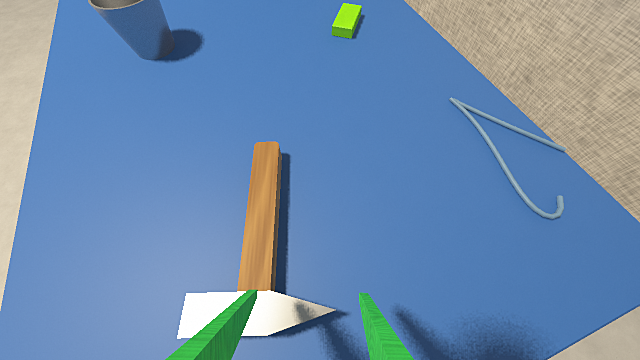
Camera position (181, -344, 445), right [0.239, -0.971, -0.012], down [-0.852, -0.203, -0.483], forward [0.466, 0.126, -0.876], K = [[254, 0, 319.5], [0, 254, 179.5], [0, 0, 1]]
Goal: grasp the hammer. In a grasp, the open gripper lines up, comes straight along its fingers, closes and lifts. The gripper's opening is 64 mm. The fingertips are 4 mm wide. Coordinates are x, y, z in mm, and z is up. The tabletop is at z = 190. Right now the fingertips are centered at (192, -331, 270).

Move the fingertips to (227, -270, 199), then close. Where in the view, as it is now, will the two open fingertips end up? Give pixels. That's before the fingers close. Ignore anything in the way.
(228, 245) and (294, 246)

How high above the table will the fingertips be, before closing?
9 mm

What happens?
It swings in the fingers, since they grip too far from its center of mass.
